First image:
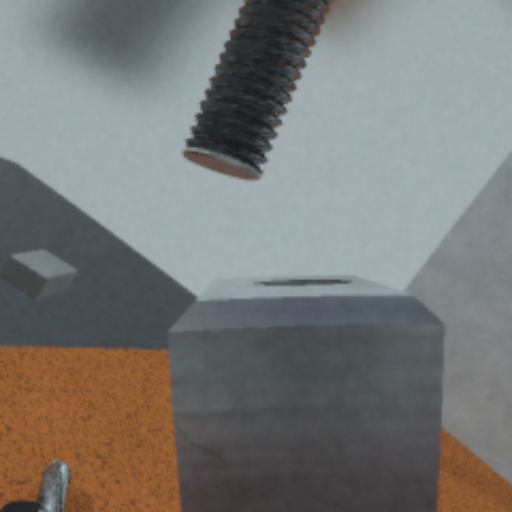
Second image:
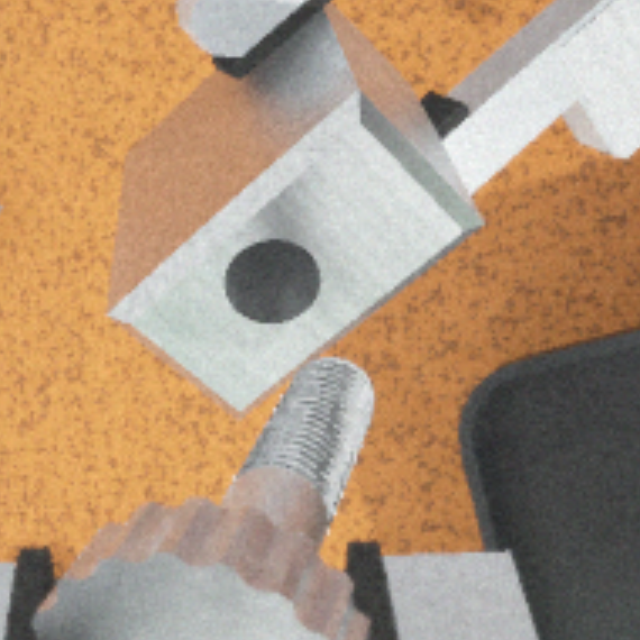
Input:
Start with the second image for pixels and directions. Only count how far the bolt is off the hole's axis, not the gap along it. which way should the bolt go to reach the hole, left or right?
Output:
left

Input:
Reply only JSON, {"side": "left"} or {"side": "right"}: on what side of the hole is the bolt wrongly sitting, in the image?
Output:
{"side": "right"}

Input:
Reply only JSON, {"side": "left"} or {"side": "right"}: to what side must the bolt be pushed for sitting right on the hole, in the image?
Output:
{"side": "left"}

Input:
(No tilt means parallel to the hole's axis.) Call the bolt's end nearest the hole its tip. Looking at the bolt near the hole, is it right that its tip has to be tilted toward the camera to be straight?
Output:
Yes

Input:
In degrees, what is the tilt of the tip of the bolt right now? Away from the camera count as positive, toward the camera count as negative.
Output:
+15.4°

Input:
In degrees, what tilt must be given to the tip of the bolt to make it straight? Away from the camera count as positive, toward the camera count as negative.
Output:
-15.4°

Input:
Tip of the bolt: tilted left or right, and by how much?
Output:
Right by 14.8°

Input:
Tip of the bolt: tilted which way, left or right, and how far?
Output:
14.8° to the right

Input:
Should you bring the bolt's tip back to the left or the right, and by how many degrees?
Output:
The left, 14.8°

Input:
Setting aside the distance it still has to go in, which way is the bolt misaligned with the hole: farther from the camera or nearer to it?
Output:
Farther
